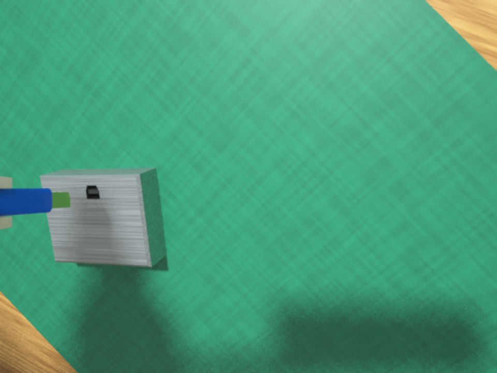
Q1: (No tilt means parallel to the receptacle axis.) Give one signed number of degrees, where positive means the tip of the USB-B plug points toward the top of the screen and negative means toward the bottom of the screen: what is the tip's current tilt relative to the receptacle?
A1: -13
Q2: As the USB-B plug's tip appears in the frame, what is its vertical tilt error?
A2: Tip tilted down
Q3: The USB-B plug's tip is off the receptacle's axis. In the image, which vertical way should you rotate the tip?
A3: Up
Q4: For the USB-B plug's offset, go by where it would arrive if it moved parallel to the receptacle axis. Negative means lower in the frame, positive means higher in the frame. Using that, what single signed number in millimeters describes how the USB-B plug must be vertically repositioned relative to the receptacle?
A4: -1.7 mm
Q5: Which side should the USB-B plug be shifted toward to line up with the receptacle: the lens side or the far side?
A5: the far side
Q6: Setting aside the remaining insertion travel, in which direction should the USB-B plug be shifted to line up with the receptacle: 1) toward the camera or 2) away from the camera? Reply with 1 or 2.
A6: 2
